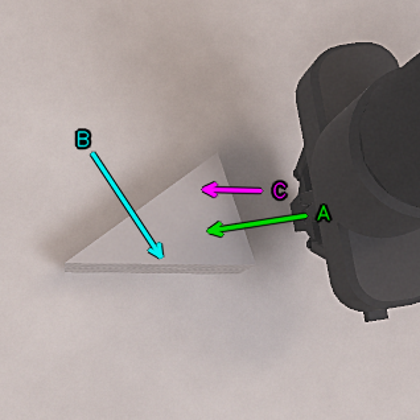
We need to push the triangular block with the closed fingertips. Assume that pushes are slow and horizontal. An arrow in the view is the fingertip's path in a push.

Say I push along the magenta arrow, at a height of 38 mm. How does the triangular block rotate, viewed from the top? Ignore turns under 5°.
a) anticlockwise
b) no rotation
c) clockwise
a
